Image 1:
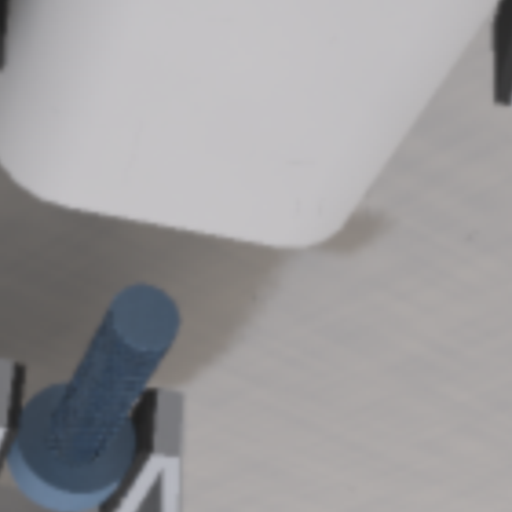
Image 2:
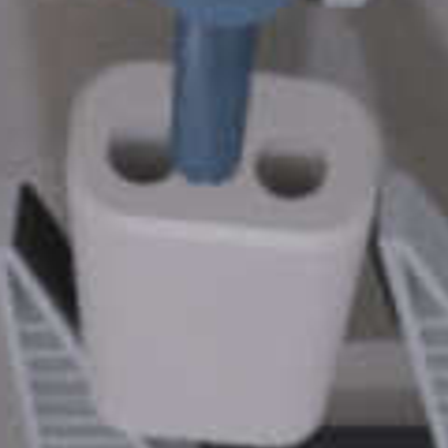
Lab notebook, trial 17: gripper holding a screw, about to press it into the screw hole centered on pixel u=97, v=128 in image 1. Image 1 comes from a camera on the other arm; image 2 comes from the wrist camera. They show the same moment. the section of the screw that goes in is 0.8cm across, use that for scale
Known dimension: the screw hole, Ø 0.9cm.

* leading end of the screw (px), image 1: (146, 315)
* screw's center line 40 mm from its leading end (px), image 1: (72, 445)
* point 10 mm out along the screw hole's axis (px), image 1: (77, 178)
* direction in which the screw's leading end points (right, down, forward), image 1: [0.37, -0.30, -0.88]
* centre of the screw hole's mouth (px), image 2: (290, 166)
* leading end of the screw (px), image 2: (206, 156)
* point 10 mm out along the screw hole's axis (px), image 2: (296, 124)
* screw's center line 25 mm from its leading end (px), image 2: (216, 28)
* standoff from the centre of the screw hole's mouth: 0.019 m
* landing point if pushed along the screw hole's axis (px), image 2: (202, 232)
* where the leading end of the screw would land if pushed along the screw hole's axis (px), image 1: (189, 235)
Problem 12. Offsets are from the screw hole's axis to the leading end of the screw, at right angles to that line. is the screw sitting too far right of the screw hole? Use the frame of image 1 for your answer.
yes
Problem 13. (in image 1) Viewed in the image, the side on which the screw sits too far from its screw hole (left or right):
Right
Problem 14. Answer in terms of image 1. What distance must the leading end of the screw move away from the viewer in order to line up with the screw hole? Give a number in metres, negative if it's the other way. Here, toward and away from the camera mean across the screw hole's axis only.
0.006
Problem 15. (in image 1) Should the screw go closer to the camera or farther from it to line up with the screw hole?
Farther
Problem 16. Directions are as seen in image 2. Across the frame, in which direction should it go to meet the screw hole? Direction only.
right
